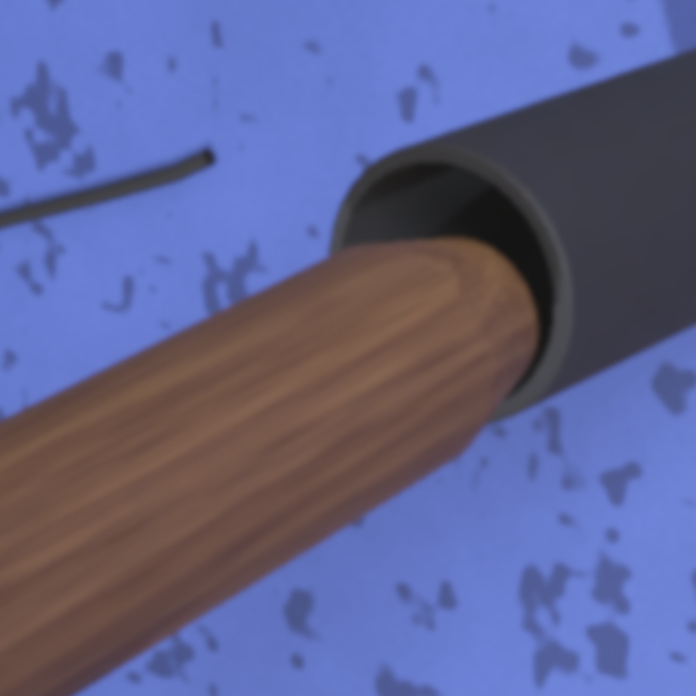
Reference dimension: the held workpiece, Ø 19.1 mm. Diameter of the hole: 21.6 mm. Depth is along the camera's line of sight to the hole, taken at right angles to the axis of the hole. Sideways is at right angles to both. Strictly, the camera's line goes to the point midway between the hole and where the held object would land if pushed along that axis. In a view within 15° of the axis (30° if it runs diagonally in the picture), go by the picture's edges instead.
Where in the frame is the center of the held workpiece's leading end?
(470, 313)

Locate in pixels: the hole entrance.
(444, 286)

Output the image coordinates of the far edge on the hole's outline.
(352, 326)

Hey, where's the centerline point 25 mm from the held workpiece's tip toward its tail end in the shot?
(286, 416)

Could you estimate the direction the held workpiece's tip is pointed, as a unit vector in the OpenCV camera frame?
[0.64, -0.26, 0.72]

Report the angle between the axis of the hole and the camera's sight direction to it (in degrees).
36.3

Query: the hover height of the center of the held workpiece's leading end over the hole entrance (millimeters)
1.9

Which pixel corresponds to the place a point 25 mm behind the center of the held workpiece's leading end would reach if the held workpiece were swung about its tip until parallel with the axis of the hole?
(292, 390)

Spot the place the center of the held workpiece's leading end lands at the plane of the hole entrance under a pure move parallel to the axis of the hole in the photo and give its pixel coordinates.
(482, 308)

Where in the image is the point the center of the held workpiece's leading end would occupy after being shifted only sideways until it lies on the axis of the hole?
(432, 291)

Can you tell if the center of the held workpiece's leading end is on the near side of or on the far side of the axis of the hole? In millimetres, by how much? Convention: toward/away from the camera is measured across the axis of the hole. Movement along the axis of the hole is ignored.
2.7 mm to the near side

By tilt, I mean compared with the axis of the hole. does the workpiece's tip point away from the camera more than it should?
no

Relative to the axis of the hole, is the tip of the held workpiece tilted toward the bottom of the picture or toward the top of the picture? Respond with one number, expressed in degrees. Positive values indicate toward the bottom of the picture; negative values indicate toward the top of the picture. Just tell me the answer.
-3.7

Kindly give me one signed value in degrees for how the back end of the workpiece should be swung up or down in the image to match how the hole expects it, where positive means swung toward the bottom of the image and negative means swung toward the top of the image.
-3.7°
